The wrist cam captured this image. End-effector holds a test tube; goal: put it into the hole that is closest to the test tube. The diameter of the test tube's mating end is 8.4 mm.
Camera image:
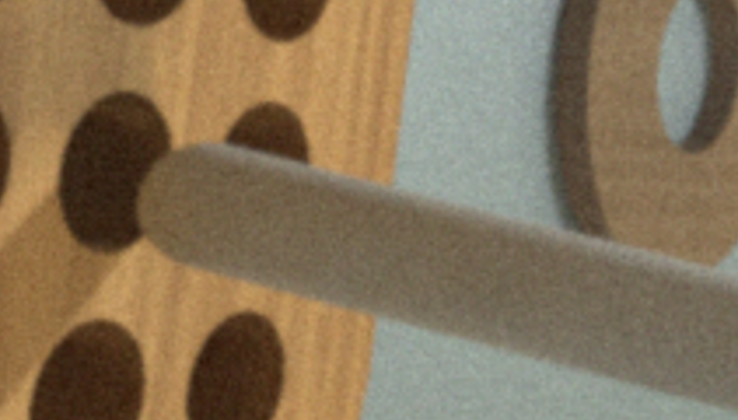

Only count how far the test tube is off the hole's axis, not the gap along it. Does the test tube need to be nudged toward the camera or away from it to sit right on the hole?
Toward it
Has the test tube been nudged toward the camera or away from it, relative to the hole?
Away from it
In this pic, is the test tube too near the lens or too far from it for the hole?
Too far
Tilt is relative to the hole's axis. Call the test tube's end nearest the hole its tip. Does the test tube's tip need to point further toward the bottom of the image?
Yes
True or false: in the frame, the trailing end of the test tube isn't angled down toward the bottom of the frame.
False
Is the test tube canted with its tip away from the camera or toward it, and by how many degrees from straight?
Tip toward the camera, 5°
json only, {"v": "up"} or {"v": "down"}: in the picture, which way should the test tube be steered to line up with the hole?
{"v": "up"}
